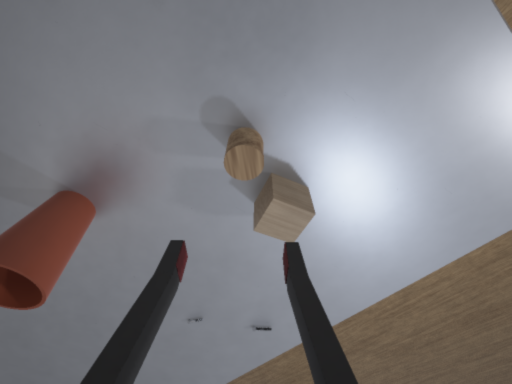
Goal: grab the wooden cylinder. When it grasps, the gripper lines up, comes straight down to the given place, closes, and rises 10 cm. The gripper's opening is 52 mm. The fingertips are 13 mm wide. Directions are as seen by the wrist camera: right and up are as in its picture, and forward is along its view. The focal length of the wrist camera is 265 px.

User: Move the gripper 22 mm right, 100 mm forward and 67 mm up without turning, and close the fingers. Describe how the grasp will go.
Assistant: A finger hits the wooden cylinder on the way in.

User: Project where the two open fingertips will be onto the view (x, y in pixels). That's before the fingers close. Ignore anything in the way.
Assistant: (238, 152) and (295, 153)
